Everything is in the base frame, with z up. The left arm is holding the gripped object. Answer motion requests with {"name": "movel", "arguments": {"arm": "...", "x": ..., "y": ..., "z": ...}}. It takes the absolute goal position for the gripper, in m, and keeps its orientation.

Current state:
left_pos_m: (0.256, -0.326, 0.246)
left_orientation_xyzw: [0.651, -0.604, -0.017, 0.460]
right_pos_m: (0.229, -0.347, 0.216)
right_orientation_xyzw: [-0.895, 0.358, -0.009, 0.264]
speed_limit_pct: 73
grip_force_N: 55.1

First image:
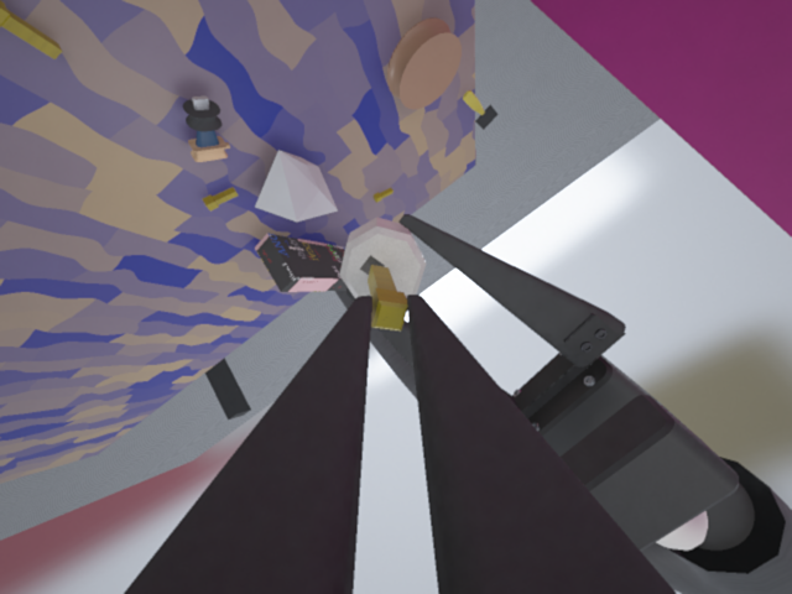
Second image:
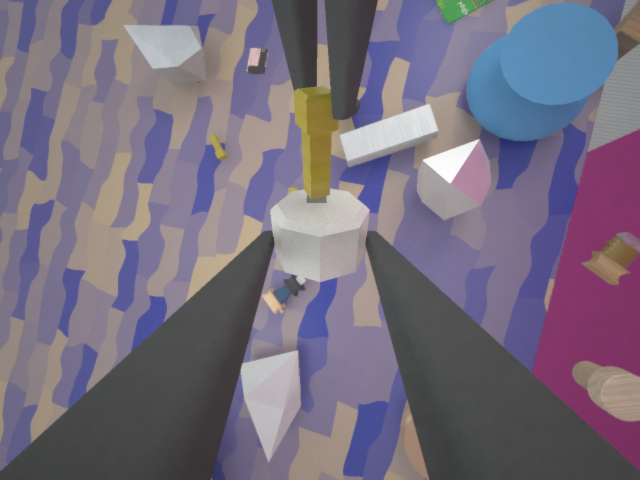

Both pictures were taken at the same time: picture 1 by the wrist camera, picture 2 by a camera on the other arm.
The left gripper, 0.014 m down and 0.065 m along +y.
{"name": "movel", "arguments": {"arm": "left", "x": 0.256, "y": -0.261, "z": 0.232}}
